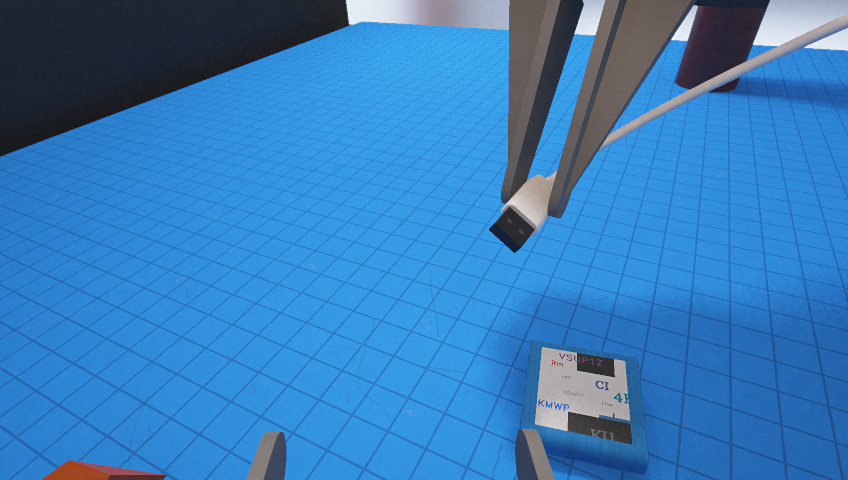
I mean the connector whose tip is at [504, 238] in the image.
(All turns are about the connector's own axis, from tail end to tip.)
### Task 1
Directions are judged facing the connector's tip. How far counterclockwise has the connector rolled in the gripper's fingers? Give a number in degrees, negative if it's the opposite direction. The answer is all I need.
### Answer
-32.0
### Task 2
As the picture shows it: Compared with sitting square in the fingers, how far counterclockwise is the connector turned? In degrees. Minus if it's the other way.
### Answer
-32.0
